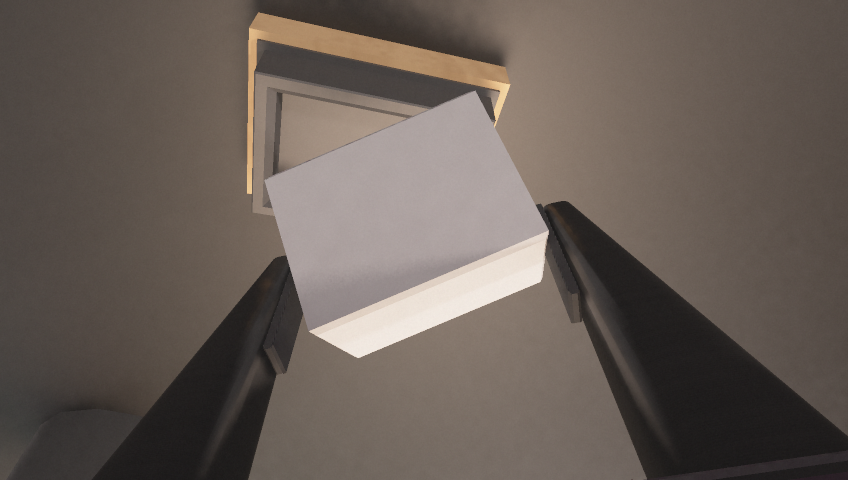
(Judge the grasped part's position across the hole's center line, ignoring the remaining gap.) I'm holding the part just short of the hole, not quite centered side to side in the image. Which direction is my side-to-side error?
Rightward.

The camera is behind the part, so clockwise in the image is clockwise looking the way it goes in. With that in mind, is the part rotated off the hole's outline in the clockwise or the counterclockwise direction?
It's rotated off in the counterclockwise direction.

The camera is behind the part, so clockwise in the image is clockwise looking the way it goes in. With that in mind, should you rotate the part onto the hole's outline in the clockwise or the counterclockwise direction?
Rotate it in the clockwise direction.

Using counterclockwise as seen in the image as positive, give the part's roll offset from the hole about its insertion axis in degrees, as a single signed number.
27

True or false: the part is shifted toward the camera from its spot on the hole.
True

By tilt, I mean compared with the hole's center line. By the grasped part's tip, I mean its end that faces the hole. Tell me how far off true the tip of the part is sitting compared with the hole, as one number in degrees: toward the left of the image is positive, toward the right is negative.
23°

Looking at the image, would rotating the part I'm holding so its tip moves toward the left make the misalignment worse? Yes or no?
Yes

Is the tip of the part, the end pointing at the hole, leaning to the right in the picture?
No

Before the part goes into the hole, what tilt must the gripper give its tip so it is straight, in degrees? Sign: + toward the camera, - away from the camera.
-20°
